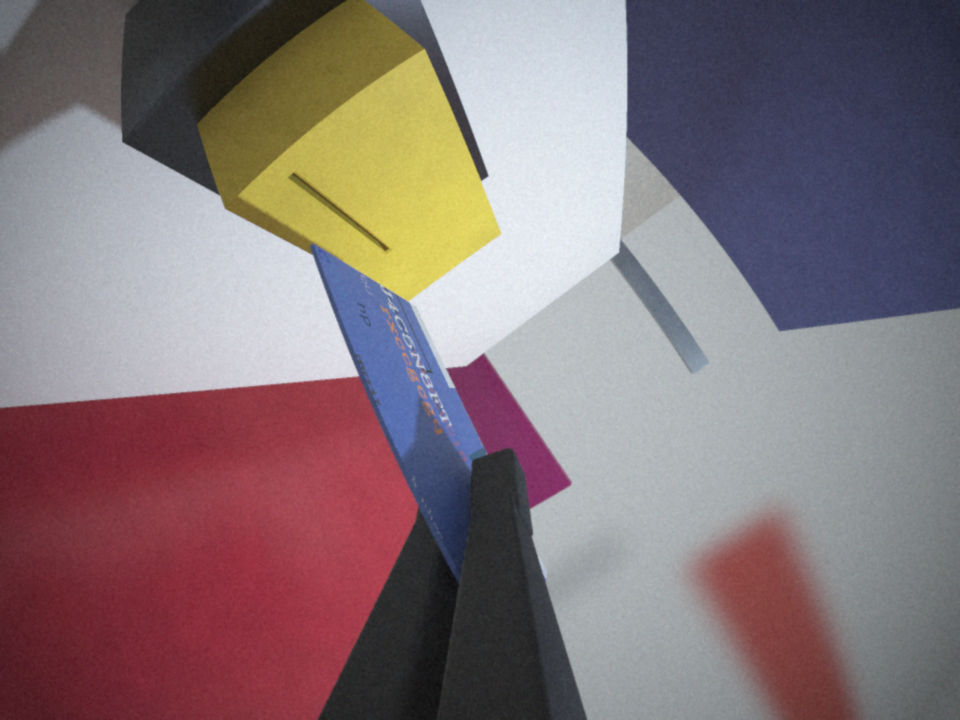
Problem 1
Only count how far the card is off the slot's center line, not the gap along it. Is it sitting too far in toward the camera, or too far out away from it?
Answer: Too far in toward the camera
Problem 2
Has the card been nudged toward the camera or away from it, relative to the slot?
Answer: Toward it
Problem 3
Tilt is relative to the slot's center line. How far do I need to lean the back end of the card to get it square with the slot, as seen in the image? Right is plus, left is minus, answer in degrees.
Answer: 8°
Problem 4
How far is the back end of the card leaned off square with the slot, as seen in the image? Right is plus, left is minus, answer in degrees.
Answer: -8°
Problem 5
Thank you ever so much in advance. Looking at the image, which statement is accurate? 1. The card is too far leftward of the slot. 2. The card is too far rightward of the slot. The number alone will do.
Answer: 1
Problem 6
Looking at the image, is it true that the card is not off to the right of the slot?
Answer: Yes
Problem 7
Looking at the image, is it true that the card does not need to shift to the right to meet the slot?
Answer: No
